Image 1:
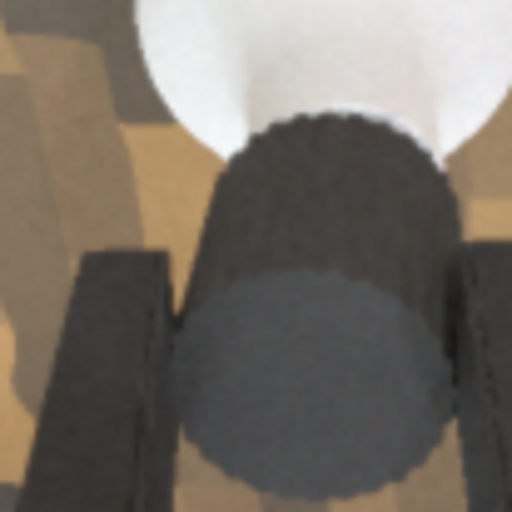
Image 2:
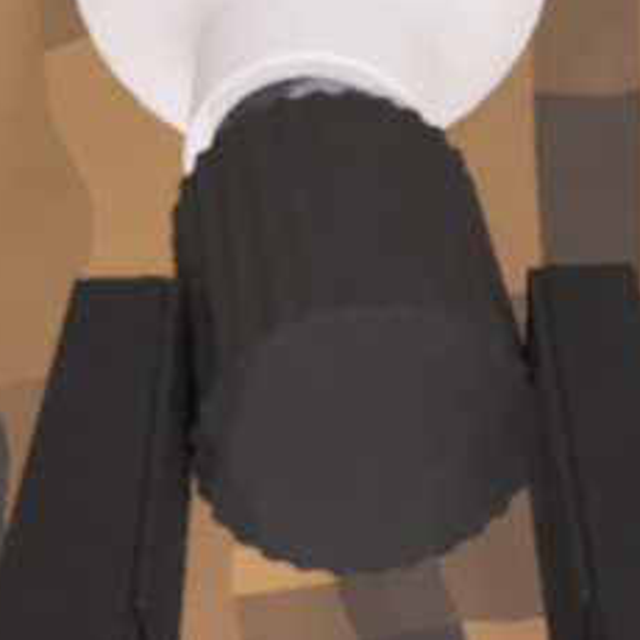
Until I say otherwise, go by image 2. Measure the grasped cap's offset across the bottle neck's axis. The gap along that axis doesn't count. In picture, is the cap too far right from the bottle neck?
Yes
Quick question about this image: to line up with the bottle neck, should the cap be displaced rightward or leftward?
It should be displaced leftward.
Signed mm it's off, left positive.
-1.3 mm
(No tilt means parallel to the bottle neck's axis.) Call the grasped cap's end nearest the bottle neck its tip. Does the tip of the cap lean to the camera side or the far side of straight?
It leans to the camera side, by 2°.
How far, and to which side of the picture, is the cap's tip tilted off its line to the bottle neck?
6° to the left
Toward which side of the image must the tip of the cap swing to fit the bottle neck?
Right
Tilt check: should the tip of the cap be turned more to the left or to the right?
right
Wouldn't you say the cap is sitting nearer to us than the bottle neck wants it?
No
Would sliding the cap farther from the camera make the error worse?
Yes
